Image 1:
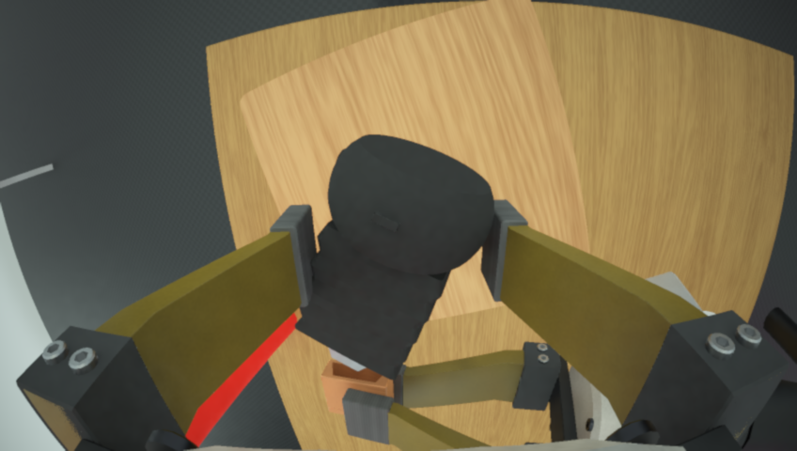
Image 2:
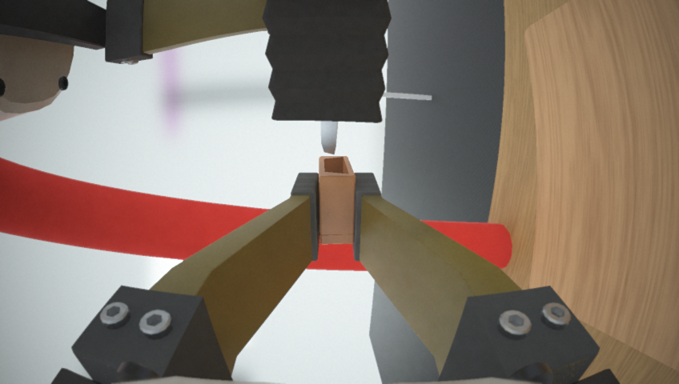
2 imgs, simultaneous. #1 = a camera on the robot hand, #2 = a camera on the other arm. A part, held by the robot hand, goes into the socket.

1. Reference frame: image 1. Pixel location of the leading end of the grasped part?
(346, 361)

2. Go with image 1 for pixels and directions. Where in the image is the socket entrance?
(356, 372)

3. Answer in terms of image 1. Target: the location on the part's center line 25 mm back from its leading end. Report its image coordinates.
(363, 318)

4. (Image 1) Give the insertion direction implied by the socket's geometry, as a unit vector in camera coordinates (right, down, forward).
[0.03, 0.93, 0.37]

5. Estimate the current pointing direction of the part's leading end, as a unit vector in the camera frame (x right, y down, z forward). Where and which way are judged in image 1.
[-0.33, 0.84, 0.43]

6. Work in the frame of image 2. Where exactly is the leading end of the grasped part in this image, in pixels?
(330, 143)

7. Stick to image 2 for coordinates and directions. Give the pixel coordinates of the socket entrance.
(335, 164)

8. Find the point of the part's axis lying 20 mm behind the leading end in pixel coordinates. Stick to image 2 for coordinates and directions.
(330, 91)

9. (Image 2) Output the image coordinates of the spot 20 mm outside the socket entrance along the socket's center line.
(334, 107)

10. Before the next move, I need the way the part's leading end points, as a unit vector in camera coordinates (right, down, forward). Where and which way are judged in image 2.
[-0.01, 0.75, 0.67]

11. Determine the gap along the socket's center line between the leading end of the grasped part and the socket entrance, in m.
0.0072 m

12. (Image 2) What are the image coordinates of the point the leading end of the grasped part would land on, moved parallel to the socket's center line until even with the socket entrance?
(330, 162)

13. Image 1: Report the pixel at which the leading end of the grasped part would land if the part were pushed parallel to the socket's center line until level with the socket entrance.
(348, 373)

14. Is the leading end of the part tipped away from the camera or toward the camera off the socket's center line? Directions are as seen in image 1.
Away

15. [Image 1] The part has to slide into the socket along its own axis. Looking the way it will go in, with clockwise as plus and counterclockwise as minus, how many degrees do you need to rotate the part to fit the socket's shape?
-5.5°

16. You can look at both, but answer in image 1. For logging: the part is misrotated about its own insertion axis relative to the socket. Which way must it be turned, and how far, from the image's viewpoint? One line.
counterclockwise 5.5 degrees

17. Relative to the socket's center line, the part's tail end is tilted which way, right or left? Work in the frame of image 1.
Right

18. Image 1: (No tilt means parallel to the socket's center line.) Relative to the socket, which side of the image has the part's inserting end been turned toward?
Left

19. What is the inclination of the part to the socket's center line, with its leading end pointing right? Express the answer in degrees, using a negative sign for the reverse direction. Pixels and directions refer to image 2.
-0.4
